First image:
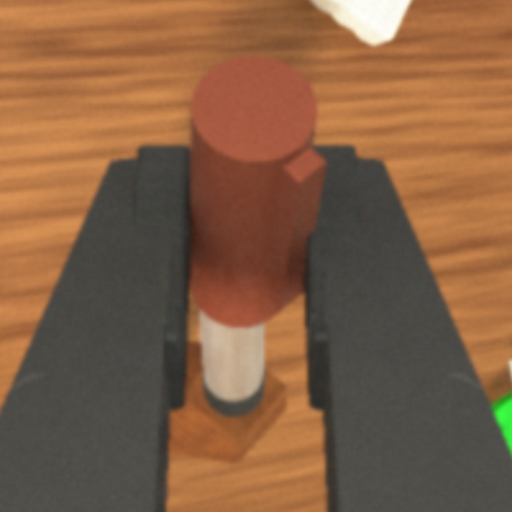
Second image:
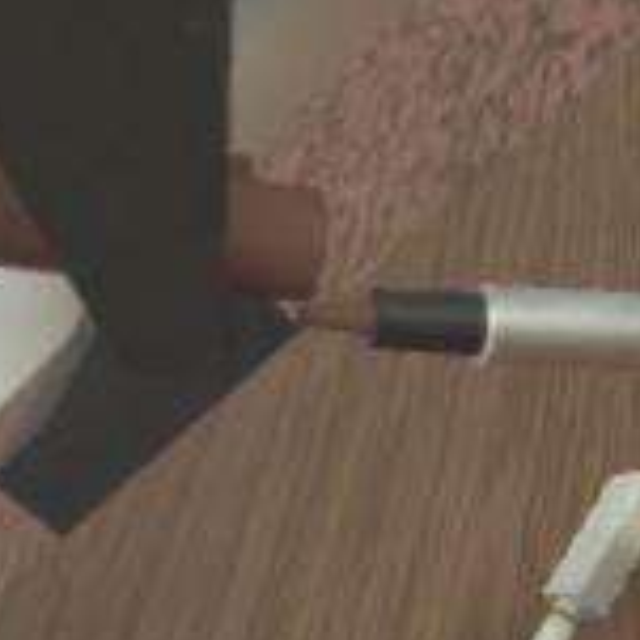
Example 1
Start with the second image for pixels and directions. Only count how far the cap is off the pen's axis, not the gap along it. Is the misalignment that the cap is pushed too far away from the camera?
No
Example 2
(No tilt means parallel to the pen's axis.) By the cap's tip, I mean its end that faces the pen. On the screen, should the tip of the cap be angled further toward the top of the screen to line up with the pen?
Yes
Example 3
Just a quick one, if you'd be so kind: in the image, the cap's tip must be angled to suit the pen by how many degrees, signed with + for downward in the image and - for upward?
-3°
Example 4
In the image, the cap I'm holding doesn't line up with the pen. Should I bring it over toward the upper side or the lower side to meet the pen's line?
lower
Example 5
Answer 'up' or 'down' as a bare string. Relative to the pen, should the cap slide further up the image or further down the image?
down
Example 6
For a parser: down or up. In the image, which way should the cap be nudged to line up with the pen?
down
